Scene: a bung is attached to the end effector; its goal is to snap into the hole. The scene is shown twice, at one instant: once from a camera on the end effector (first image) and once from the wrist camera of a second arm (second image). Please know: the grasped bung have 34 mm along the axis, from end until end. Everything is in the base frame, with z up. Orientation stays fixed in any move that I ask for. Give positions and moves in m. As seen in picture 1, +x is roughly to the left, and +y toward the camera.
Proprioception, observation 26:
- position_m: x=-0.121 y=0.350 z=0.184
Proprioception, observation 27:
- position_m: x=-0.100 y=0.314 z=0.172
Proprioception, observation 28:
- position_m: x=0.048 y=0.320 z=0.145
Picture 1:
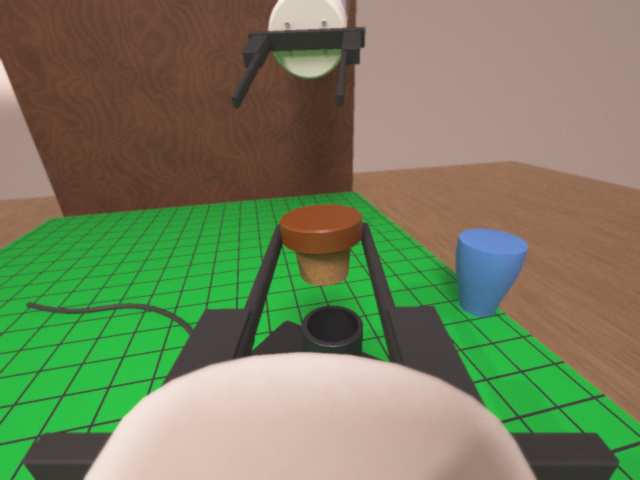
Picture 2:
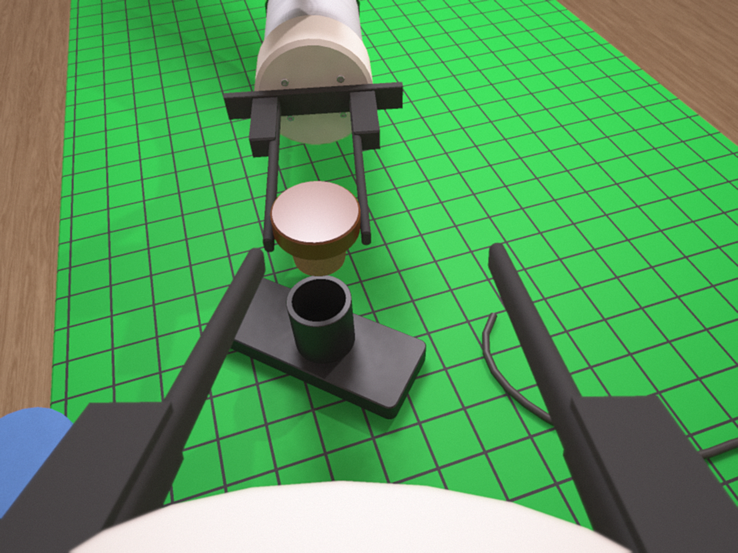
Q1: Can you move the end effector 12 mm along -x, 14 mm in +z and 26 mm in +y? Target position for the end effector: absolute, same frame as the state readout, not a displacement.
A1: x=0.036 y=0.346 z=0.159

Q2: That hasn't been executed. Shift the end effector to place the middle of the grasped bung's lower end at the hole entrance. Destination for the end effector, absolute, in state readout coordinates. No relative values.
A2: x=0.044 y=0.320 z=0.109

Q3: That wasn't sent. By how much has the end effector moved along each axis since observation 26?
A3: x=0.169 y=-0.030 z=-0.039
